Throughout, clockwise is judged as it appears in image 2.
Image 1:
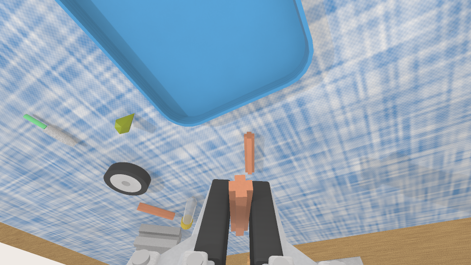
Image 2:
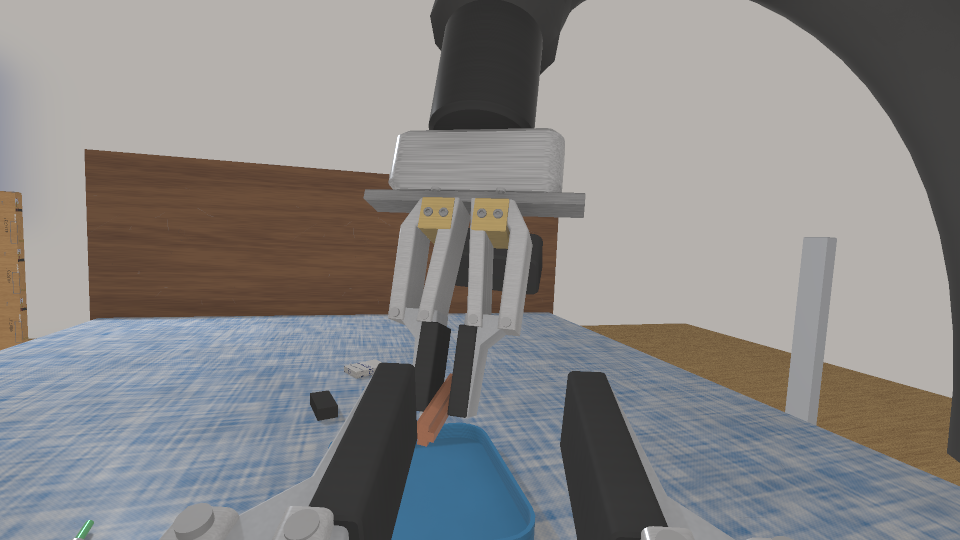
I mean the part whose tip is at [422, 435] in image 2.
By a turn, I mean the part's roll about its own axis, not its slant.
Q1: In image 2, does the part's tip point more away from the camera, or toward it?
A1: Toward
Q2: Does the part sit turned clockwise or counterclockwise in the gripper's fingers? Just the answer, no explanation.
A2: Clockwise
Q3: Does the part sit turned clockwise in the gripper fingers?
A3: Yes
